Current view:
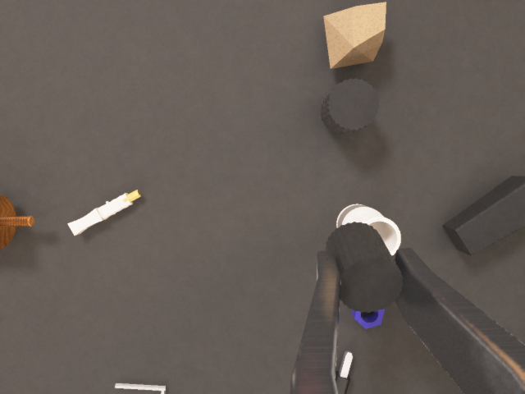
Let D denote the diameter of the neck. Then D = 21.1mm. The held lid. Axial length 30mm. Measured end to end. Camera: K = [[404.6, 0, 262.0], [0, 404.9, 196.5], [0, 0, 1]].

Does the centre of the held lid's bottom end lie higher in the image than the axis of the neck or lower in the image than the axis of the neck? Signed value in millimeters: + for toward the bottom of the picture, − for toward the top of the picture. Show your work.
Leading end at [353, 246], neck at [379, 239]
Gap along the axis ≈ 8.4 mm
Pushed straight on, it lands at [349, 243]
Its miss has a component of 4.3 px toward the bottom of the picture
Scale that way ≈ 2.06 px/mm
Offset = 4.3 / 2.06 = 2.1 mm
Answer: 2.1
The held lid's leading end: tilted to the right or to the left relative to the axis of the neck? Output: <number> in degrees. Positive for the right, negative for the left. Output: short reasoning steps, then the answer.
Leading end at [353, 246]
20 mm back along its center line: [364, 271]
If it were straight, that would be at [364, 256]
The difference has a component of 1.0 px to the right
At about 2.42 px/mm, that's 1.0 / 2.42 = 0.4 mm
Its rear end leans asin(0.4 / 20) = 1° that way, so its leading end points to the left
Answer: -1
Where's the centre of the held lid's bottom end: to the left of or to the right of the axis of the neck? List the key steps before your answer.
Leading end at [353, 246], neck at [379, 239]
Gap along the axis ≈ 8.4 mm
Pushed straight on, it lands at [349, 243]
Its miss has a component of 29.4 px to the left
Scale that way ≈ 2.08 px/mm
Offset = 29.4 / 2.08 = 14.1 mm
Answer: left
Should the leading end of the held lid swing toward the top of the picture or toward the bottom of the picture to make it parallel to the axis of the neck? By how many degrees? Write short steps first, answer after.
Leading end at [353, 246]
20 mm back along its center line: [364, 271]
If it were straight, that would be at [364, 256]
The difference has a component of 15.7 px toward the bottom of the picture
At about 2.38 px/mm, that's 15.7 / 2.38 = 6.6 mm
Its rear end leans asin(6.6 / 20) = 19° that way, so its leading end points toward the top of the picture
Answer: down, 19°
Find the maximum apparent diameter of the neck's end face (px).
42 px
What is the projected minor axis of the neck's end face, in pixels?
41 px
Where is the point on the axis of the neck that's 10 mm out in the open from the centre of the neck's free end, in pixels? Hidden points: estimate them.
[385, 243]
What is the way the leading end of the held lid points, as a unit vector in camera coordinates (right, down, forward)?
[-0.01, -0.40, 0.91]
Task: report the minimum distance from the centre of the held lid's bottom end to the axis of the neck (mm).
14.3 mm
